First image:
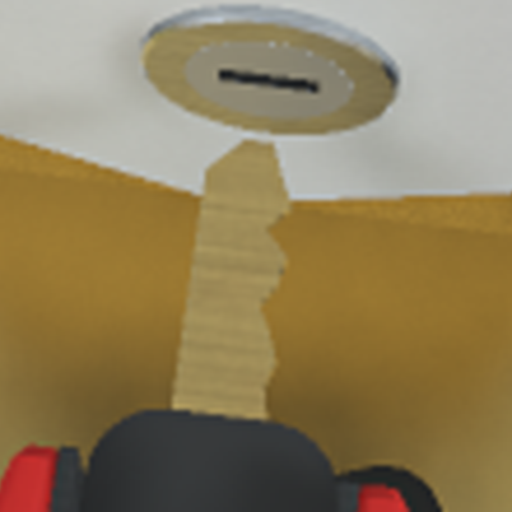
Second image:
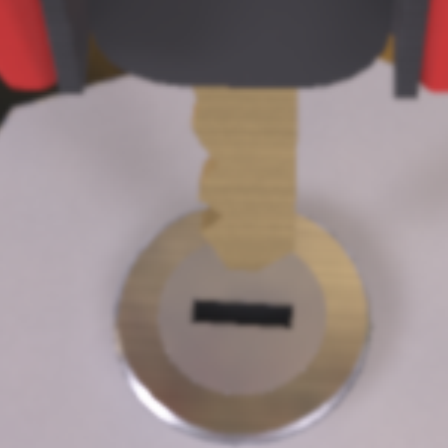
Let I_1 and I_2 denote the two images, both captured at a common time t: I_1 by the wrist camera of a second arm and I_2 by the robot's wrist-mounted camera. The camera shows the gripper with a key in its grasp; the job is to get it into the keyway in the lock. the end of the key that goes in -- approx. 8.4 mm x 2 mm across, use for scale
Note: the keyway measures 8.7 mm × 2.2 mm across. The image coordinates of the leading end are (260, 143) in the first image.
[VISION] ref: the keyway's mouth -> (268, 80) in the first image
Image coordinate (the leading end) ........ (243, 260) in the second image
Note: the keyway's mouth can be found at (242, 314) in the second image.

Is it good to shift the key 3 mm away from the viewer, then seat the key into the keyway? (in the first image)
No. That move goes the wrong way. Tilt the key's tail end 11° toward the viewer, pivoting on its leading end. Turn it 3° clockwise, as seen from its tail end. Move the key 3 mm toward the viewer. Then guide it straight in.
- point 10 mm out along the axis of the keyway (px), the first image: (253, 187)
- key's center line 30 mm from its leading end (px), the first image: (212, 490)
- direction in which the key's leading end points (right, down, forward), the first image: [0.14, -0.97, 0.21]
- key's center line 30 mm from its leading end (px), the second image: (241, 15)
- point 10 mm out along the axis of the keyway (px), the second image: (239, 264)
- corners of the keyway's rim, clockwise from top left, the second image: (192, 298), (293, 304), (292, 329), (190, 323)
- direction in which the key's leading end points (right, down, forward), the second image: [0.00, 0.68, 0.73]
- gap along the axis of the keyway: 5 mm
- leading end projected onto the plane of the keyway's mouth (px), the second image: (245, 283)
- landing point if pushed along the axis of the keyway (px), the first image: (267, 94)
